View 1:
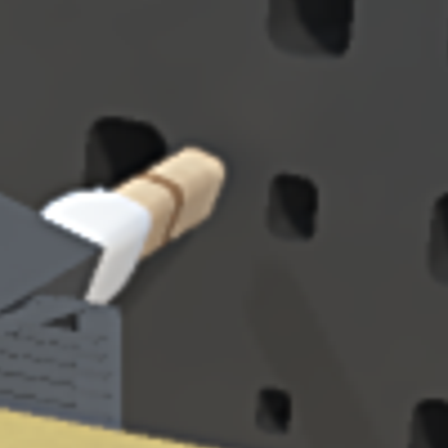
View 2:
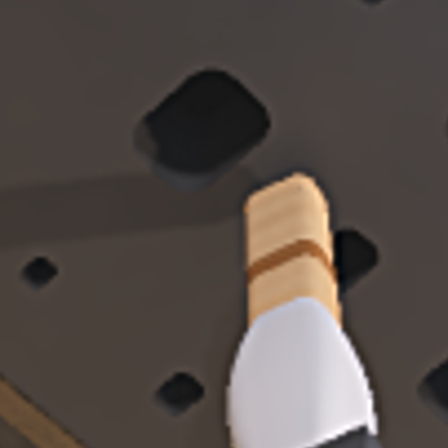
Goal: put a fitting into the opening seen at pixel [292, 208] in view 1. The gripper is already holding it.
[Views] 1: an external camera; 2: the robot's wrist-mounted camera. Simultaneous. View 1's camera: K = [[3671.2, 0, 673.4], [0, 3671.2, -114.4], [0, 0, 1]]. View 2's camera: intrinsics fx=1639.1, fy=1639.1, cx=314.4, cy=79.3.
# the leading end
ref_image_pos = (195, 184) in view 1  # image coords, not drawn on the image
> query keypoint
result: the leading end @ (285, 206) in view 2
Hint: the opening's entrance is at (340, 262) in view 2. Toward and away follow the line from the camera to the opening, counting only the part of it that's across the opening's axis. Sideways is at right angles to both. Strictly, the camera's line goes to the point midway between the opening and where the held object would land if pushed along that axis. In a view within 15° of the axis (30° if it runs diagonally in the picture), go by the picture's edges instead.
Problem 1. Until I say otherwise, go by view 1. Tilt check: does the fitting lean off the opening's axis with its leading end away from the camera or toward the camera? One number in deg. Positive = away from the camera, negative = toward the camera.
3
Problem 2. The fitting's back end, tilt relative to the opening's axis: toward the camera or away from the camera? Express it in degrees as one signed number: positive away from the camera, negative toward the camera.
-3
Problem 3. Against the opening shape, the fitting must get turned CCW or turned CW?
CCW
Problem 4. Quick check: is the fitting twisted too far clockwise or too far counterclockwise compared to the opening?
clockwise
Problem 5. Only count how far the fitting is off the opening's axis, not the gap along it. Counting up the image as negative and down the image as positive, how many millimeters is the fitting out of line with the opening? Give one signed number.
-5.9 mm
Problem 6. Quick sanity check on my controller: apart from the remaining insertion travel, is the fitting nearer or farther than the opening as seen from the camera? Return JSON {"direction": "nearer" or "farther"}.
{"direction": "farther"}
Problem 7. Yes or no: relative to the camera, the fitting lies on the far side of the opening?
Yes
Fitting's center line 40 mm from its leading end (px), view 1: (2, 300)
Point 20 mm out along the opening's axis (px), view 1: (194, 266)
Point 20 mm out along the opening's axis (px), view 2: (345, 409)
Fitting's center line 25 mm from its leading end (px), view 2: (300, 406)
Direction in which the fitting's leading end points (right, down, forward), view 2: [-0.05, -0.43, 0.90]
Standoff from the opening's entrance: 3.1 mm
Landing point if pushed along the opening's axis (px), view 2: (286, 187)
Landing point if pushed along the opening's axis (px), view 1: (210, 176)
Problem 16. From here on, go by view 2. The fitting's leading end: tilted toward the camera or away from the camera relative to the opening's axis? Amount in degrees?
Toward, 2°
